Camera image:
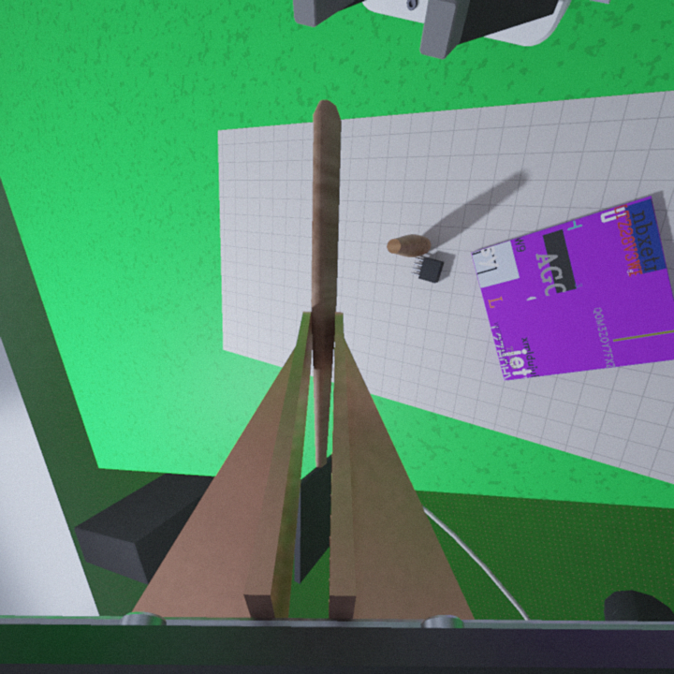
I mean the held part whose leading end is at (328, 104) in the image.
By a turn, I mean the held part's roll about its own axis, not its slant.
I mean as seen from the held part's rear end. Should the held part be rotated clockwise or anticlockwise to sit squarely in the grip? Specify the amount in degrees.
Clockwise, 30°

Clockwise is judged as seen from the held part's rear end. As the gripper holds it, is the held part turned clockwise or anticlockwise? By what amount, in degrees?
Anticlockwise, 30°

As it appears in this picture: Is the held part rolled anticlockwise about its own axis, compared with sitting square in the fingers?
Yes
